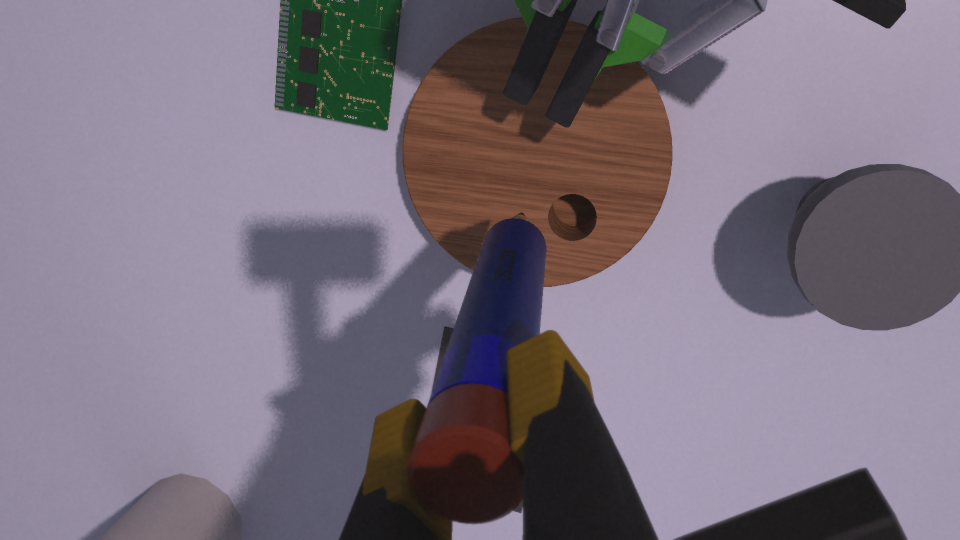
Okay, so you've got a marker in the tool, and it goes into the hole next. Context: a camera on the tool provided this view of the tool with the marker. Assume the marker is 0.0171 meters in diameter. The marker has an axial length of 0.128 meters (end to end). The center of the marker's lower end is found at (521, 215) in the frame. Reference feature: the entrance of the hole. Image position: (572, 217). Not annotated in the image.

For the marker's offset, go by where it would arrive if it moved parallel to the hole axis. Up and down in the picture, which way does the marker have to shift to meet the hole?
Down

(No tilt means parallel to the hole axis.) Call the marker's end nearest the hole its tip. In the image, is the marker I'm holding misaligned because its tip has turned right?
No

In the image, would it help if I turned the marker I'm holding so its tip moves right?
Yes

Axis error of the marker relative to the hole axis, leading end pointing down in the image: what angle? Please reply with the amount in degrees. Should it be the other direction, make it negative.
-3

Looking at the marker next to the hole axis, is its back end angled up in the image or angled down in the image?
down

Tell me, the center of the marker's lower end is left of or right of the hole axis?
left
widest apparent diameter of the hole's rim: 49 px
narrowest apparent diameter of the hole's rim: 47 px
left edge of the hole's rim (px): (548, 216)
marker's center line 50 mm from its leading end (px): (509, 274)
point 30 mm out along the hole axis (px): (566, 240)
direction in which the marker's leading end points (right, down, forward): [0.12, -0.36, 0.92]
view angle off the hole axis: 15 degrees
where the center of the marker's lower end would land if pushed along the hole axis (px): (537, 186)
